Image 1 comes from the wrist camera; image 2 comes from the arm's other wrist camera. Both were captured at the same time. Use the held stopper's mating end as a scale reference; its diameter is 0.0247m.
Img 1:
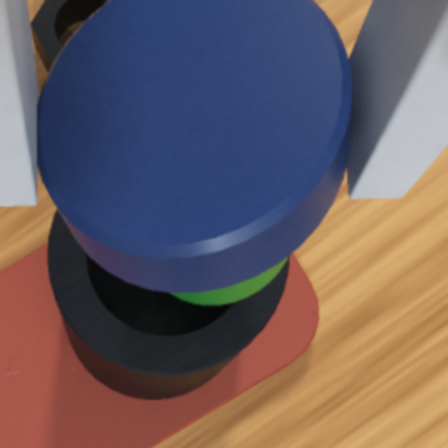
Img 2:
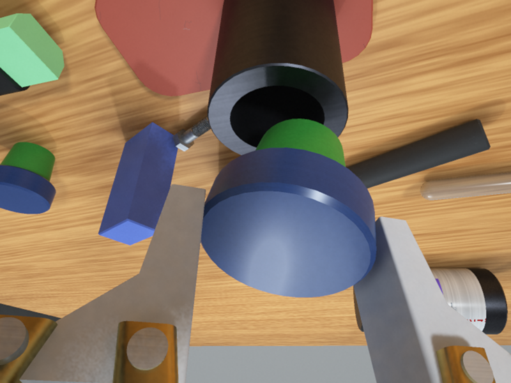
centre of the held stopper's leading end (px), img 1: (217, 233)
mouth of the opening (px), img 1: (168, 253)
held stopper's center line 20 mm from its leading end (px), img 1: (197, 156)
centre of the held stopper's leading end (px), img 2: (300, 155)
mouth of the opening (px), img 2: (276, 122)
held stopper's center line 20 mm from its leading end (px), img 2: (289, 212)
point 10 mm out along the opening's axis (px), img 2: (276, 152)
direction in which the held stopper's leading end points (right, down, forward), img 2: [0.21, -0.69, 0.70]
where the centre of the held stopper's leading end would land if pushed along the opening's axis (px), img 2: (299, 126)
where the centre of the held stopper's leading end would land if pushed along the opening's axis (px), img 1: (209, 251)

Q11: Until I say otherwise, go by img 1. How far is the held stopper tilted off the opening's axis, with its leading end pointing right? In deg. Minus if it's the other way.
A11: +13.5

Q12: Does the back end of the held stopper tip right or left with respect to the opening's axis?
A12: left

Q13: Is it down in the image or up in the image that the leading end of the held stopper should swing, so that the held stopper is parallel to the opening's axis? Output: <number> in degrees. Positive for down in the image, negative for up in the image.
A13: -11.2

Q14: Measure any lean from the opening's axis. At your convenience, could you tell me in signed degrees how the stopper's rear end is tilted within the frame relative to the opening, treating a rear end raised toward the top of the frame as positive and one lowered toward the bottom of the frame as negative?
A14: +11.2°

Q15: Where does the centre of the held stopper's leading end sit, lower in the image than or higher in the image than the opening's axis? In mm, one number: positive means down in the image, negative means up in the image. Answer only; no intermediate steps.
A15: 0
